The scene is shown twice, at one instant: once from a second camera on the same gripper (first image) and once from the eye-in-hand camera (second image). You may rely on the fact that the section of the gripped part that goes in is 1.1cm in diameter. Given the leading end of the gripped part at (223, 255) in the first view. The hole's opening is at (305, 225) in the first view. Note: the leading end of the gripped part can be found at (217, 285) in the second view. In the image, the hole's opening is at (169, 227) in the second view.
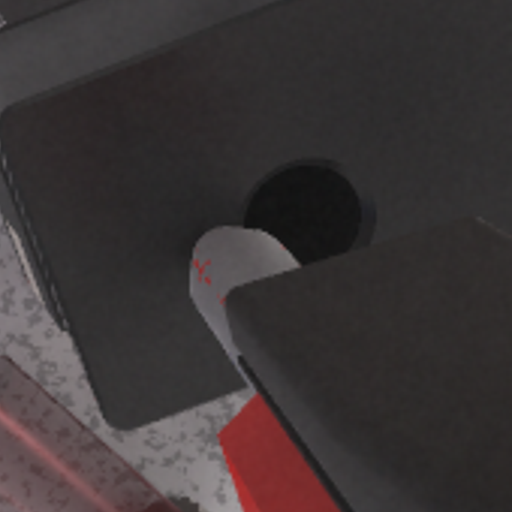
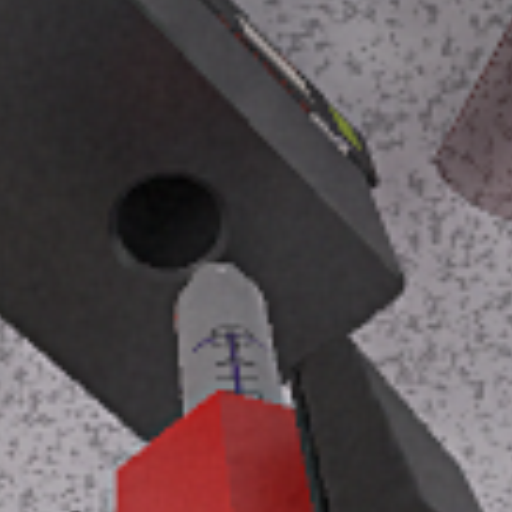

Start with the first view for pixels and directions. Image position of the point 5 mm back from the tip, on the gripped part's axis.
(236, 272)
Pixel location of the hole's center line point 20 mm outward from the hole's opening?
(373, 293)
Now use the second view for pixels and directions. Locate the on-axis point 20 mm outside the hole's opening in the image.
(173, 305)
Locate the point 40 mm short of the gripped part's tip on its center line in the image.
(241, 473)
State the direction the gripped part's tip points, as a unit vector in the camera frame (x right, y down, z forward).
[-0.01, -0.47, 0.88]
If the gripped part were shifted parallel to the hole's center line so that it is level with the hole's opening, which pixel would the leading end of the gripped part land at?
(216, 280)
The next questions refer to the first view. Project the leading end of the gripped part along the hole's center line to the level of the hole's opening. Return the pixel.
(219, 251)
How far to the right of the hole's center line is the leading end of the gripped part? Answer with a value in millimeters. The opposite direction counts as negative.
-9.4
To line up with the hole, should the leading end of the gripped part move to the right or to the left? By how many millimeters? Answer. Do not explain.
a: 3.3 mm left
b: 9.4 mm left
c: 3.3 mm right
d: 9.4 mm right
d
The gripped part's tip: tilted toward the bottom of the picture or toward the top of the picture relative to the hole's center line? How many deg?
0 degrees
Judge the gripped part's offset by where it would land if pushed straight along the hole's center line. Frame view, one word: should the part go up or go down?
up
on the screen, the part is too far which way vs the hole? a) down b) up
a
